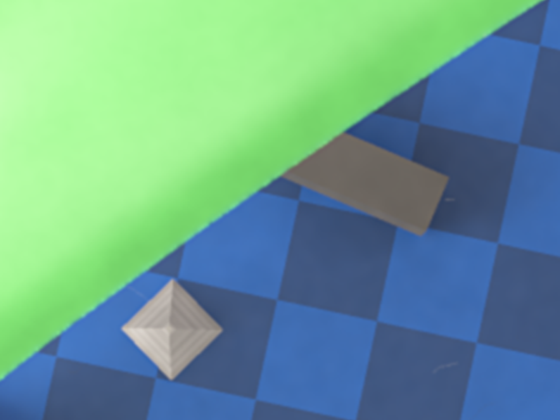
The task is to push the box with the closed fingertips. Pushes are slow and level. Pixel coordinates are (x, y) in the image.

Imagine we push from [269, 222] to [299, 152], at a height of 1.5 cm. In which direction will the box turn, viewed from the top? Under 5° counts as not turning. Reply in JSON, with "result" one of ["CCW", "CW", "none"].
{"result": "CW"}

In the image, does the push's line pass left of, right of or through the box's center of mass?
Left of it

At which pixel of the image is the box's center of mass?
[360, 175]

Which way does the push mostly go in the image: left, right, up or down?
up
